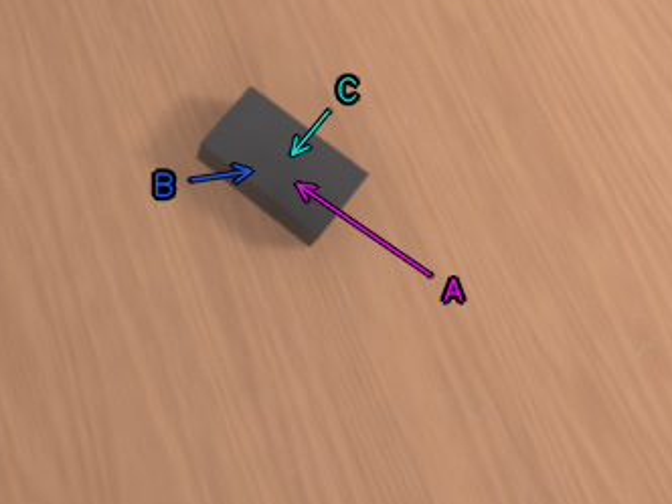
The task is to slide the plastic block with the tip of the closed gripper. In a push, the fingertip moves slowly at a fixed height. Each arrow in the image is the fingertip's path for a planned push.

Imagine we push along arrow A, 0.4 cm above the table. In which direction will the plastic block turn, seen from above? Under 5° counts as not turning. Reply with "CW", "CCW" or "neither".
neither
